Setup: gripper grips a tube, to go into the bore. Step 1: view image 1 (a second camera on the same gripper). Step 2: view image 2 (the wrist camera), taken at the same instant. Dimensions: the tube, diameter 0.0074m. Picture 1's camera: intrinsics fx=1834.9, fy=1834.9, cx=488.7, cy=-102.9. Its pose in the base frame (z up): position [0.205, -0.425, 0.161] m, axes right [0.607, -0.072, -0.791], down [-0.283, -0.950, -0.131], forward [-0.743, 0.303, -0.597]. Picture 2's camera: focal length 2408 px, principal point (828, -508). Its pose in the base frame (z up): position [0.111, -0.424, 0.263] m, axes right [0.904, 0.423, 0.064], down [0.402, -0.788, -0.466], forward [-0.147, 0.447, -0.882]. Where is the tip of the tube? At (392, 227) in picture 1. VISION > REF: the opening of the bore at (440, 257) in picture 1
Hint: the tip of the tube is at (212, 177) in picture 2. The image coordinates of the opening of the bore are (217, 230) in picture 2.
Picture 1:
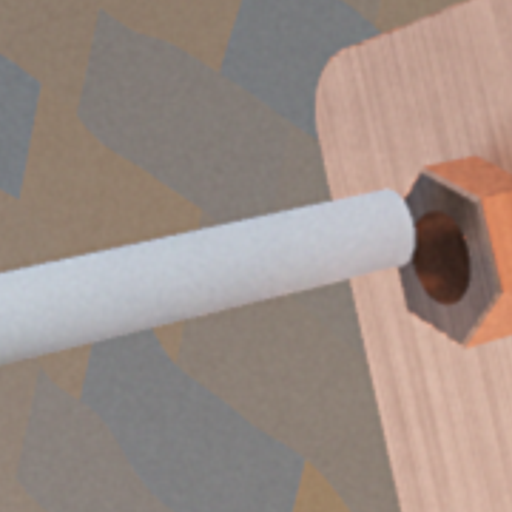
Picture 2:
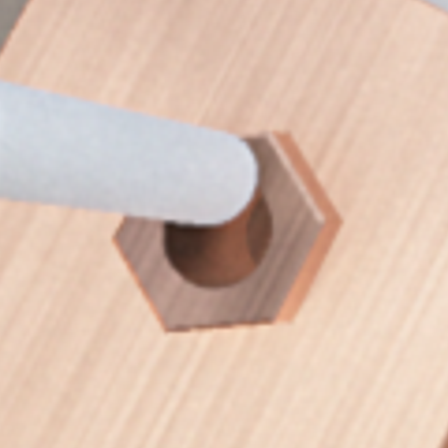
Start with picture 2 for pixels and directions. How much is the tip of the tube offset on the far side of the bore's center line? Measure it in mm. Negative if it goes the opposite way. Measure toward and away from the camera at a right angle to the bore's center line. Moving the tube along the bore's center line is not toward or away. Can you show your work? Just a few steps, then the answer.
Picture 2: tip at (212, 177), bore at (217, 230)
Picture 1: tip at (392, 227), bore at (440, 257)
Let g be the gap along the axis, d the offset away from picture 2's camera, and s the offset downward in picture 2
s ≈ -4.2 mm
In picture 2 it looks 0.7 mm out along the axis: 0.26 g + 0.97 d + 0.04 s = 0.7
In picture 1 it looks 3.8 mm out along the axis: 0.8 g + 0.56 d - 0.23 s = 3.8
Solving: g = 3.6 mm, d = -0.1 mm
So: -0.1

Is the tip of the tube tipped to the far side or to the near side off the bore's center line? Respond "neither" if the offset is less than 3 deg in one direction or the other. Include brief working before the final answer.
Tip at (212, 177)
30 mm back along its center line: (66, 152)
If it were straight, that would be at (97, 168)
The difference has a component of 33.4 px to the far side
At about 14.05 px/mm, that's 33.4 / 14.05 = 2.4 mm
Its rear end leans asin(2.4 / 30) = 5° that way, so its tip points to the near side
So: Near side

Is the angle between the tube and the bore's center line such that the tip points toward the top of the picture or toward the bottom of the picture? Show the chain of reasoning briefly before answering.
Tip at (212, 177)
30 mm back along its center line: (66, 152)
If it were straight, that would be at (97, 168)
The difference has a component of 14.7 px toward the top of the picture
At about 14.85 px/mm, that's 14.7 / 14.85 = 1.0 mm
Its rear end leans asin(1.0 / 30) = 2° that way, so its tip points toward the bottom of the picture
So: Down

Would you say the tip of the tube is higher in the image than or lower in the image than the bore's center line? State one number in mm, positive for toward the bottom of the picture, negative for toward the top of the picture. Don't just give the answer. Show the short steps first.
Tip at (212, 177), bore at (217, 230)
Gap along the axis ≈ 3.6 mm
Pushed straight in, it lands at (223, 178)
Its miss has a component of 52.4 px toward the top of the picture
Scale that way ≈ 12.58 px/mm
Offset = 52.4 / 12.58 = 4.2 mm
So: -4.2
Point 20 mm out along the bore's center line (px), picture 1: (267, 301)
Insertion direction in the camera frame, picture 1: [0.76, -0.07, 0.65]
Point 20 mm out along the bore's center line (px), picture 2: (146, 230)
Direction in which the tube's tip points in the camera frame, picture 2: [0.10, 0.33, 0.94]
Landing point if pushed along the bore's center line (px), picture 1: (422, 220)

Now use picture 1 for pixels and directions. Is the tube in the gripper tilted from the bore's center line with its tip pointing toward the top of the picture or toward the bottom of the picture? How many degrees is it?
0 deg
